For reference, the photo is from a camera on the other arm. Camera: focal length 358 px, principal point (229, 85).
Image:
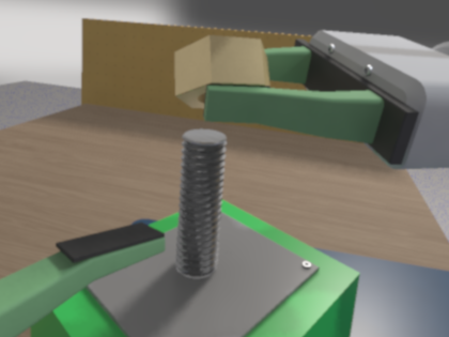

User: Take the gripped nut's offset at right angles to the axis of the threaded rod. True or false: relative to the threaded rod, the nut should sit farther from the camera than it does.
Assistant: True

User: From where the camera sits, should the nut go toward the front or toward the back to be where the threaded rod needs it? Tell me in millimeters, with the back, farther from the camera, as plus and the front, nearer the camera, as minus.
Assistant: +26 mm

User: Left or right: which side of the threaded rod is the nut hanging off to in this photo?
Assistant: right

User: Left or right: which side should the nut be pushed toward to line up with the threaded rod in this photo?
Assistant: left

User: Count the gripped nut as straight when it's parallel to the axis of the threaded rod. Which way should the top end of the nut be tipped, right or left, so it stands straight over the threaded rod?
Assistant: It should be tipped right.

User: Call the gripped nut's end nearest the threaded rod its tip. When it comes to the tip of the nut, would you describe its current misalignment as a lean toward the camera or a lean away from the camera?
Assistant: Toward
